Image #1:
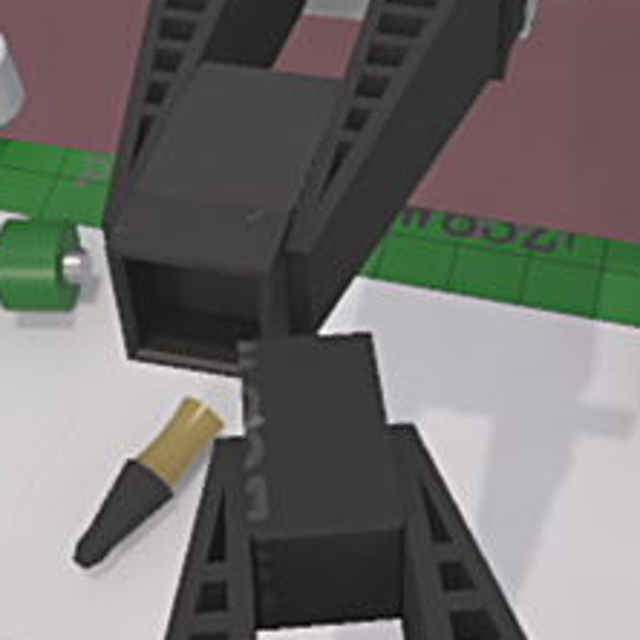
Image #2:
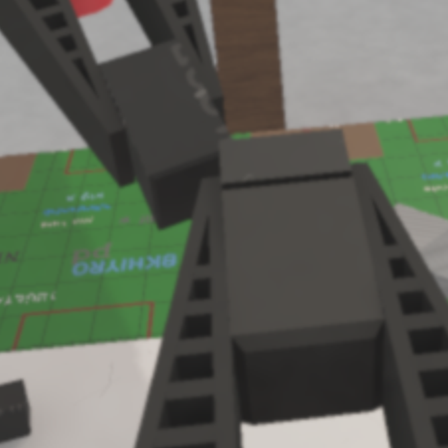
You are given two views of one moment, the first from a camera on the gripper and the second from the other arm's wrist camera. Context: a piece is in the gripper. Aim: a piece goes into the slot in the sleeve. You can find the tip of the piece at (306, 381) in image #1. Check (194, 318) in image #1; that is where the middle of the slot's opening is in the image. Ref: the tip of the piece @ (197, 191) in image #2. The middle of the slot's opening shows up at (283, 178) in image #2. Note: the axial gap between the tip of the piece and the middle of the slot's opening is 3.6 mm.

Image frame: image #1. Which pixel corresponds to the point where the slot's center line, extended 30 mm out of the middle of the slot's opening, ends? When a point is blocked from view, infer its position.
(113, 505)
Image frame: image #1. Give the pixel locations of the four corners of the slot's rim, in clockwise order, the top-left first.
(120, 260), (254, 281), (263, 373), (138, 353)
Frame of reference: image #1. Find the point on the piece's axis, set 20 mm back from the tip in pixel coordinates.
(319, 496)
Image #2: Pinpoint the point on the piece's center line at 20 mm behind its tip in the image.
(161, 118)
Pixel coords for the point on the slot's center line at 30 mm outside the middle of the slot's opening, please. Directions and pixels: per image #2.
(269, 76)
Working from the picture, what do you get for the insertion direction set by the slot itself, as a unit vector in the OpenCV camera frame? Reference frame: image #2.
[0.10, 0.58, -0.81]
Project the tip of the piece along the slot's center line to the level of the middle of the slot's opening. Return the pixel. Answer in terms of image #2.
(198, 205)
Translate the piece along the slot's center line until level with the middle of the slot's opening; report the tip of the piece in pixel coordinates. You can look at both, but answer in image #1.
(313, 361)
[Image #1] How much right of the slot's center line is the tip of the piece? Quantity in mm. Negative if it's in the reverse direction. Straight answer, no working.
16.5
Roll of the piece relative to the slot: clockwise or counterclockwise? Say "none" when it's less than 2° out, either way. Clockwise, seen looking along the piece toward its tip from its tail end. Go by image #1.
none
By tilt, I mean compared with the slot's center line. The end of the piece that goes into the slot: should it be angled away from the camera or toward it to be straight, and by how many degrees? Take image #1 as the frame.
Toward the camera, 13°
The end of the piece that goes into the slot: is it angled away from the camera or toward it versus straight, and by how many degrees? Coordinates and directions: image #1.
Away from the camera, 13°
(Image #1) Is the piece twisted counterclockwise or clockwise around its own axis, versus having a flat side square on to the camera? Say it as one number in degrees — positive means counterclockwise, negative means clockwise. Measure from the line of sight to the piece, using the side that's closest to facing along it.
-3
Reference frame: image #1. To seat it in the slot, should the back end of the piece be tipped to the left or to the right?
left
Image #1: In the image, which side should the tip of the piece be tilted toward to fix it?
Right
